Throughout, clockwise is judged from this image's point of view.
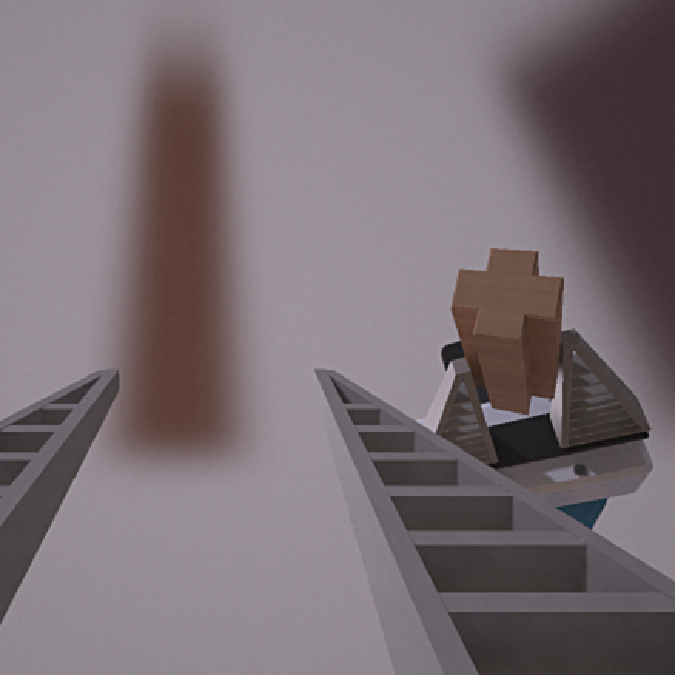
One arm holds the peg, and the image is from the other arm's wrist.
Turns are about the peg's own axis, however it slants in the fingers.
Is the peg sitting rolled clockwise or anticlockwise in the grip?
Clockwise

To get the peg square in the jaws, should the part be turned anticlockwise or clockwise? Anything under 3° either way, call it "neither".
Anticlockwise
